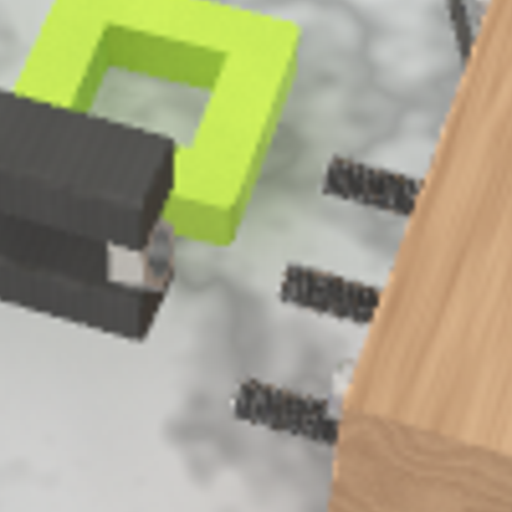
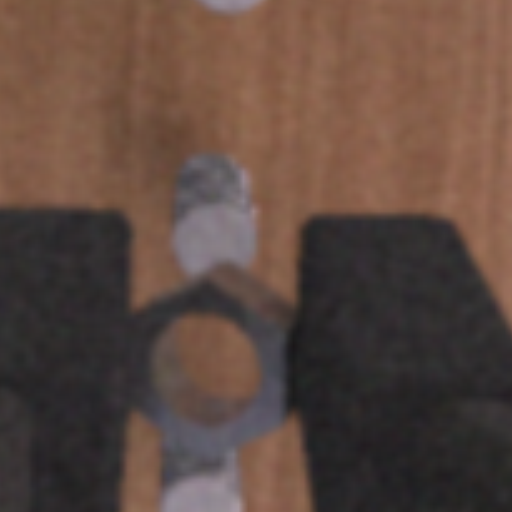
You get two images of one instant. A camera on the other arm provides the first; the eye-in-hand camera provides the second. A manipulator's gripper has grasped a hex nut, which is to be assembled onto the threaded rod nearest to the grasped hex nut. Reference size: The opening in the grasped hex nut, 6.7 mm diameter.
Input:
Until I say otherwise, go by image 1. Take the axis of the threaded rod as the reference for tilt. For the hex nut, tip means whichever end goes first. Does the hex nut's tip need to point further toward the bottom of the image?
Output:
Yes
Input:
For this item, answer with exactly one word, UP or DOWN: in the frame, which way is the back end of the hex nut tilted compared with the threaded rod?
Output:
DOWN
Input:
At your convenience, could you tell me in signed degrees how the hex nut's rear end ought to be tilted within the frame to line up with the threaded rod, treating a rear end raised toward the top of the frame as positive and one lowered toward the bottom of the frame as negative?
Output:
+10°
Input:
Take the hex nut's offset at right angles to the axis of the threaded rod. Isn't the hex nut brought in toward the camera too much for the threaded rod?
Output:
Yes
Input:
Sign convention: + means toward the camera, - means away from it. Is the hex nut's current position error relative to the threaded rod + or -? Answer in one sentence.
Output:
The error is +.
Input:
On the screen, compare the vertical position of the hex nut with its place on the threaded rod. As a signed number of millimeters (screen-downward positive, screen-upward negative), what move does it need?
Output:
-1 mm
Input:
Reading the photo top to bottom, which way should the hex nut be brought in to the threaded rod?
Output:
Toward the top
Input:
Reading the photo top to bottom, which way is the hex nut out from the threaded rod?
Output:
Toward the bottom
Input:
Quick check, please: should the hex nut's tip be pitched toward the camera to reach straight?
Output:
No
